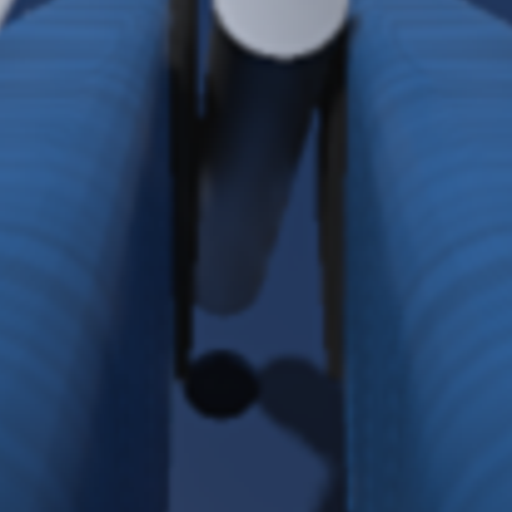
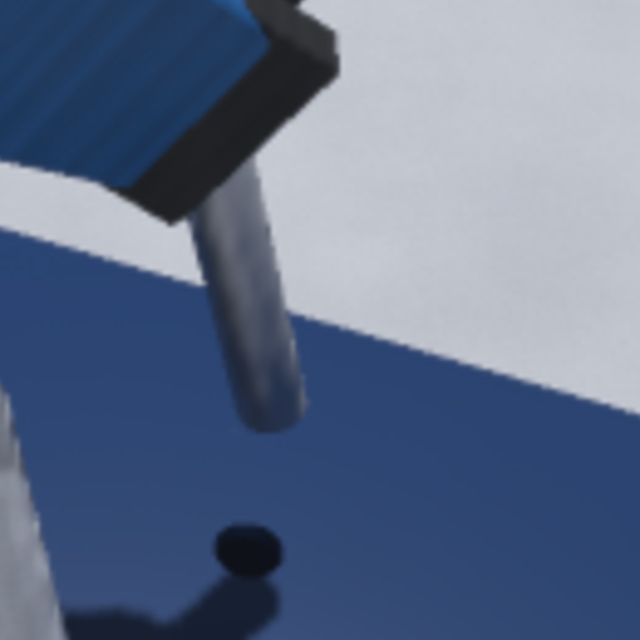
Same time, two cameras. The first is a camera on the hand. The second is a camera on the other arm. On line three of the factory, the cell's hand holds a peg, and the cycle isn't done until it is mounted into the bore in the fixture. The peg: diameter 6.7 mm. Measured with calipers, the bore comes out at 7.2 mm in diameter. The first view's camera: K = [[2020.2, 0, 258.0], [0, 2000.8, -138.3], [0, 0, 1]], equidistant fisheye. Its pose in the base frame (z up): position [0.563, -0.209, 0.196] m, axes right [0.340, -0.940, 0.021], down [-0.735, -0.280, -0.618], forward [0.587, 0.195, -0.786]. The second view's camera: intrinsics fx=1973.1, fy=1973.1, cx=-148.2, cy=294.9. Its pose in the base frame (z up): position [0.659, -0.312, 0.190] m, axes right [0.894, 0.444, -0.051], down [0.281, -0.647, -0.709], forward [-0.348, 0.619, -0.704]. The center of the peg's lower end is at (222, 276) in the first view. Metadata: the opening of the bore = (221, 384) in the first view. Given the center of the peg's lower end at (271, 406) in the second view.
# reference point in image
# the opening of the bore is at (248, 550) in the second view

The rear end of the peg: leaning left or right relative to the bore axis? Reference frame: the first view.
Right
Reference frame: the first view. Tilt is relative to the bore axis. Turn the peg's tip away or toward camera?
toward
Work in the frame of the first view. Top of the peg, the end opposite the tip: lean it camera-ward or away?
Away
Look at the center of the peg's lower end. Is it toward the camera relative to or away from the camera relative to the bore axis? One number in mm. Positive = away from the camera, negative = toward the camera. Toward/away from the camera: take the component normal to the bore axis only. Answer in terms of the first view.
0
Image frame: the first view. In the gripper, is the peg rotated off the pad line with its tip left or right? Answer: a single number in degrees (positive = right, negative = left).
-3
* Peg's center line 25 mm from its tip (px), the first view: (238, 201)
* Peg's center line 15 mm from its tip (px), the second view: (247, 301)
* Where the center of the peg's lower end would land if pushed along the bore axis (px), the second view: (250, 550)
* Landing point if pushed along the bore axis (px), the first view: (221, 383)
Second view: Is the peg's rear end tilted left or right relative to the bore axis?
Left
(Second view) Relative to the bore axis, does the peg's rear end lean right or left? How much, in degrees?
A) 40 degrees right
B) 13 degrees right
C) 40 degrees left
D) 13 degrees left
D
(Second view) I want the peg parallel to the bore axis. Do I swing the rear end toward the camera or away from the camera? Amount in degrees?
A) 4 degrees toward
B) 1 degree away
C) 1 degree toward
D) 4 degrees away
D
